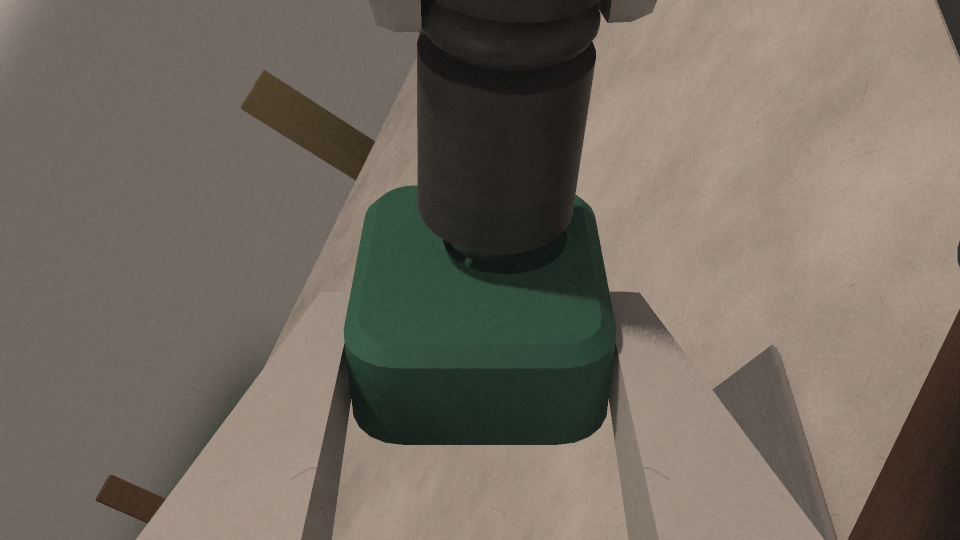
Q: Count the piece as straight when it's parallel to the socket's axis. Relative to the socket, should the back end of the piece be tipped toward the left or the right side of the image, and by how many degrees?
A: Toward the left side, 3 degrees

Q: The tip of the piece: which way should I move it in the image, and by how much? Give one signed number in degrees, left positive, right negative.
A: -3°

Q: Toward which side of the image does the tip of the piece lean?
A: Left

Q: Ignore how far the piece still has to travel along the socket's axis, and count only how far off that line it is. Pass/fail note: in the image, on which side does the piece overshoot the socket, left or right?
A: Left

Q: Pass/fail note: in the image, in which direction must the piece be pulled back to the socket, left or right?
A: Right

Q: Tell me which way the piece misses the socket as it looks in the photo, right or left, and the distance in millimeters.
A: Left, 1.8 millimeters

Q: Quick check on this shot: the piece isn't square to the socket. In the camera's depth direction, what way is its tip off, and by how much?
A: Away from the camera, 6°

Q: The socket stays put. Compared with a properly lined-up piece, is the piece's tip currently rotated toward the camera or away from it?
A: The tip is rotated 6° away from the camera.
